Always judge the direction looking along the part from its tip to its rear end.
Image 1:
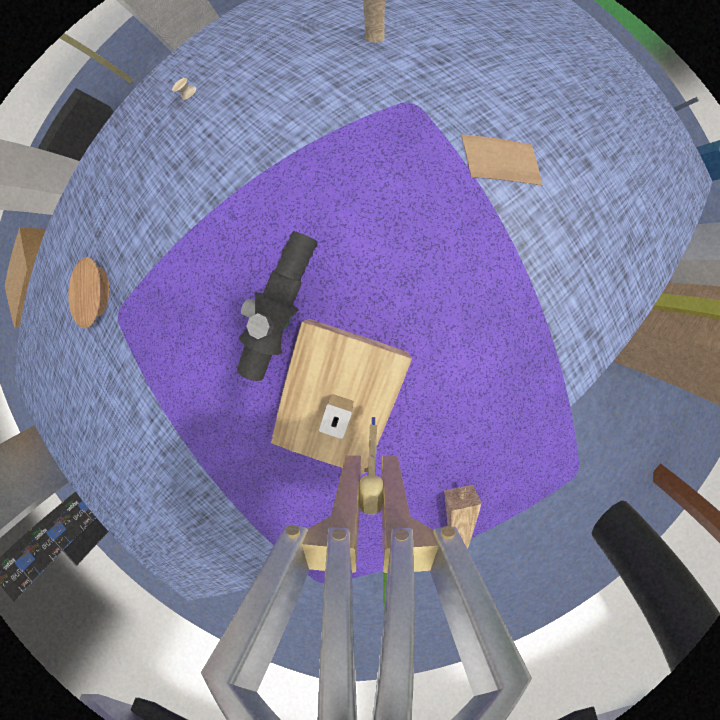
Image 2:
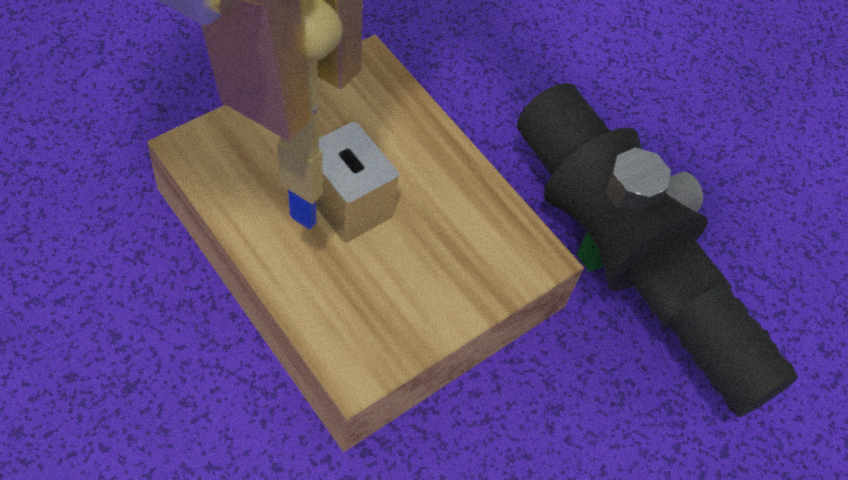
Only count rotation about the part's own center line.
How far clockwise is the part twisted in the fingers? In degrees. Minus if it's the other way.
0
